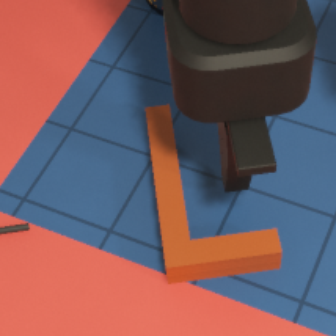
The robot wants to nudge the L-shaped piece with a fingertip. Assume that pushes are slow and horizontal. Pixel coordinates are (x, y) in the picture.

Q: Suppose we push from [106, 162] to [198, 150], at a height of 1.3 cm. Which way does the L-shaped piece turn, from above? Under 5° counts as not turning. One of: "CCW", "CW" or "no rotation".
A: CW

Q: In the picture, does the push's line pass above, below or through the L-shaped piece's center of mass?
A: Above it
